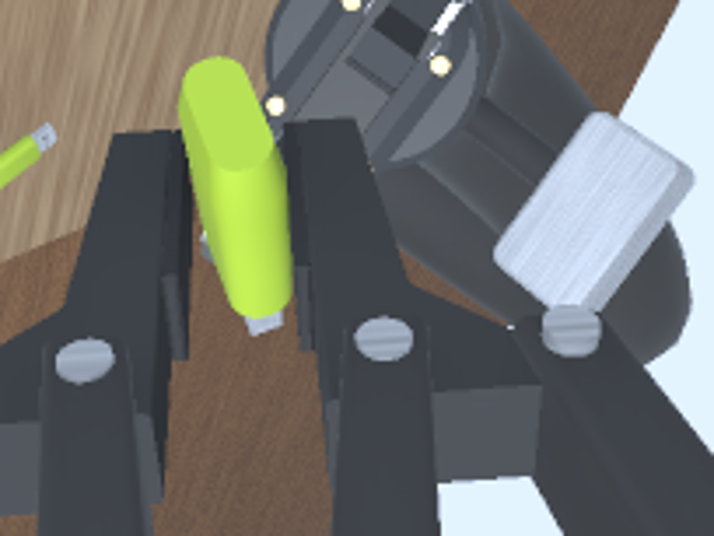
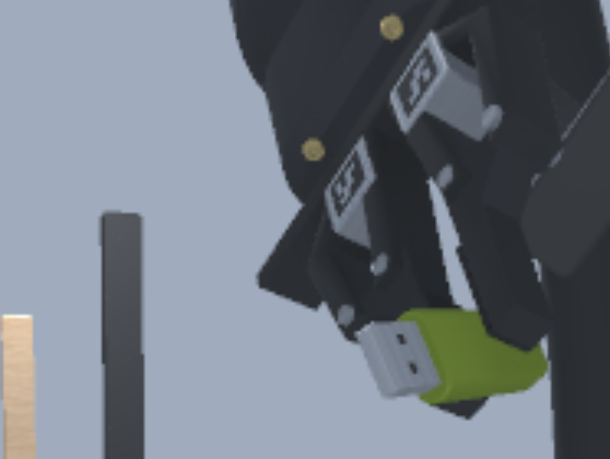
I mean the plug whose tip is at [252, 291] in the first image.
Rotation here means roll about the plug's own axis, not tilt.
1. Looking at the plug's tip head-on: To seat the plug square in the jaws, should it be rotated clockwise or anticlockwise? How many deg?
Anticlockwise, 17 degrees
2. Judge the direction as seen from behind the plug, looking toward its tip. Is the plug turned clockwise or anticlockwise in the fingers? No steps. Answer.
Anticlockwise
